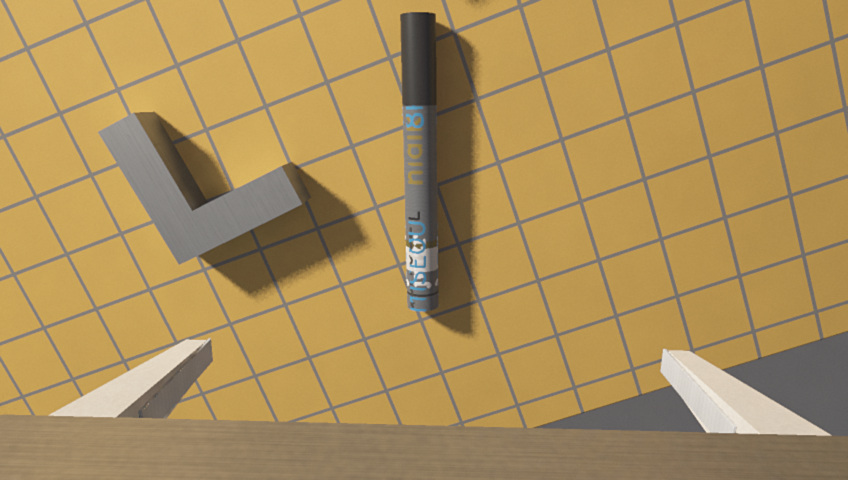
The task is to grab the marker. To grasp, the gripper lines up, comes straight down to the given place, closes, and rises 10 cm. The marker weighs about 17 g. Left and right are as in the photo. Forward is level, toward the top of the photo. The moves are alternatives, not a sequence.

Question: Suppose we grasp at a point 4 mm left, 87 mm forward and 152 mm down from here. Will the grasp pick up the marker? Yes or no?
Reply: Yes

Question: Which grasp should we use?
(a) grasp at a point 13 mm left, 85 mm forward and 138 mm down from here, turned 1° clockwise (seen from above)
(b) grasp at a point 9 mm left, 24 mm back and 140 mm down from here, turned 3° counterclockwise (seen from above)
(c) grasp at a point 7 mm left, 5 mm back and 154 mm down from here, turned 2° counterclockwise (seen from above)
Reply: (c)
